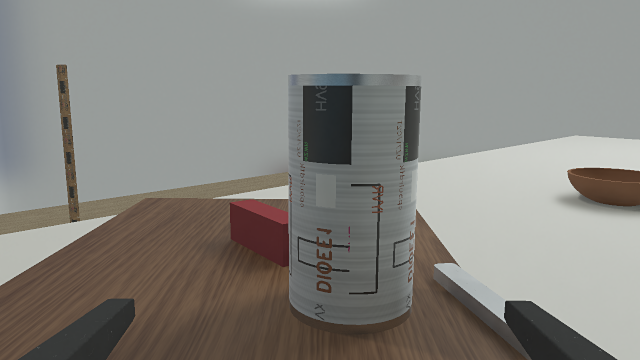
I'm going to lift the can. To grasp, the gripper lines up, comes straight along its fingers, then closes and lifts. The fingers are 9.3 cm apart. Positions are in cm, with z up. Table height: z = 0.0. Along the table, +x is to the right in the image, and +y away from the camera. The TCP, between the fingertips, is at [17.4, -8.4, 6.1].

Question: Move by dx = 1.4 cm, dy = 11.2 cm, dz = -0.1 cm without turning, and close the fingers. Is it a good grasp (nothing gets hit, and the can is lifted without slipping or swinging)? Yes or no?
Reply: No

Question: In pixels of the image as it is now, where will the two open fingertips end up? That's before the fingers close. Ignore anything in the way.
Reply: [252, 206] and [447, 207]

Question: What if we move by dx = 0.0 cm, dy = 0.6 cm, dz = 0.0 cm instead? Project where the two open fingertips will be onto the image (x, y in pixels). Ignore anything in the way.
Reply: [143, 296] and [495, 298]
